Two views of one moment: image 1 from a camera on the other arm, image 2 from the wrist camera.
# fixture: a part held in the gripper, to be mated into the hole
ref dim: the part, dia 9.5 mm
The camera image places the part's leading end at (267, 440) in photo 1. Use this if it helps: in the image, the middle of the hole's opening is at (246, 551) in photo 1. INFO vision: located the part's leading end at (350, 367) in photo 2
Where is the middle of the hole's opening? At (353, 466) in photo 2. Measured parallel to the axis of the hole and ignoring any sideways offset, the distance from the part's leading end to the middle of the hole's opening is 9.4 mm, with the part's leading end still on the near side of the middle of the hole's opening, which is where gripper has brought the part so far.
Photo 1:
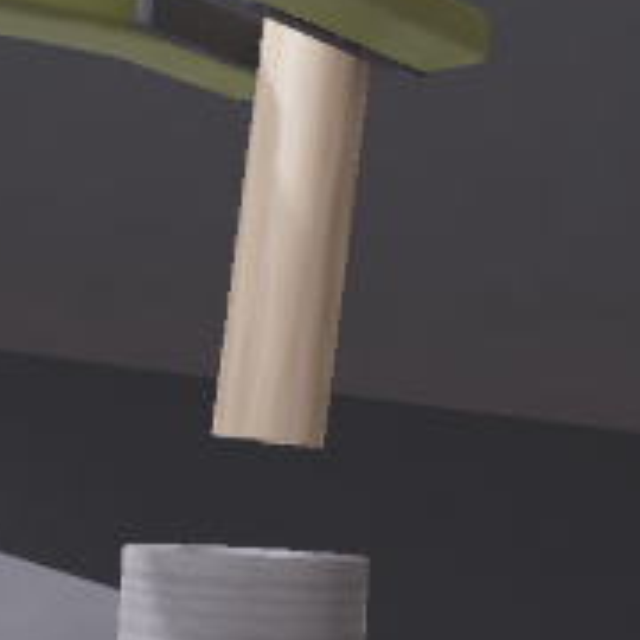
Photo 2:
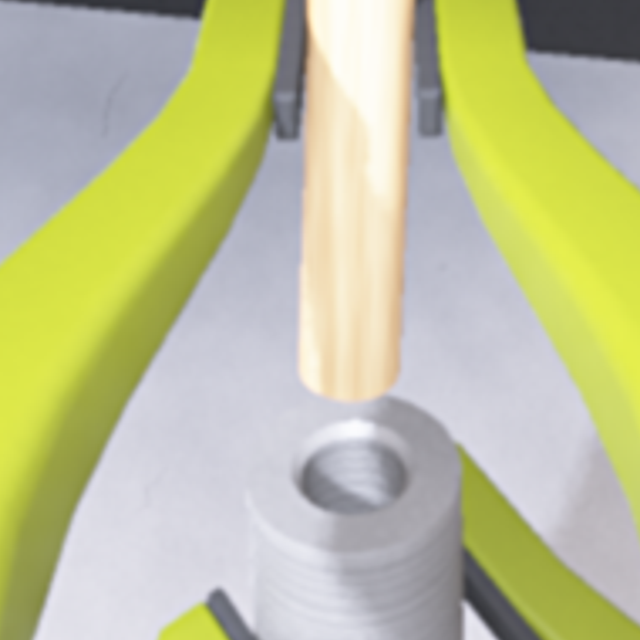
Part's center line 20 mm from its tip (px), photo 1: (296, 209)
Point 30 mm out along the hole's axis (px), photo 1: (266, 198)
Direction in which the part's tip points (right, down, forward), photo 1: [-0.12, 0.99, -0.06]
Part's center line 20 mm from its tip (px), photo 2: (356, 174)
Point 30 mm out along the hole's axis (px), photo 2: (341, 184)
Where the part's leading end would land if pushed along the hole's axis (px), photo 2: (353, 451)
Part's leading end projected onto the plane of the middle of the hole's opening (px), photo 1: (261, 551)
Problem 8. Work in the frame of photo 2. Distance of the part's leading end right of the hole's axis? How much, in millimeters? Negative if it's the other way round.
0
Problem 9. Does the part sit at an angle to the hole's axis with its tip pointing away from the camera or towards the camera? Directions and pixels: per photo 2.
Towards
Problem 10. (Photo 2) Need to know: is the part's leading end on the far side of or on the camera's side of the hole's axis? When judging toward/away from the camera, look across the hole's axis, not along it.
Far side
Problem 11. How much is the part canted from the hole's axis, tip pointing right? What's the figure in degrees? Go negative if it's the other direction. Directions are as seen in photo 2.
-4
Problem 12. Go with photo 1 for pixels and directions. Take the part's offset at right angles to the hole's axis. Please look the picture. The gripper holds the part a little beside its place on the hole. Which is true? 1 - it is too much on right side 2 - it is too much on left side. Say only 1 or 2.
1
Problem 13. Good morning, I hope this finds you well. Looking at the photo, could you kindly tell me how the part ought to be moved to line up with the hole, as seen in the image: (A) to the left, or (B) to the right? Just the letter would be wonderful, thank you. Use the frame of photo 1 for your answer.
A
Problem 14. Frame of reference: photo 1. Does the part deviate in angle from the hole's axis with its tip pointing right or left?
Left
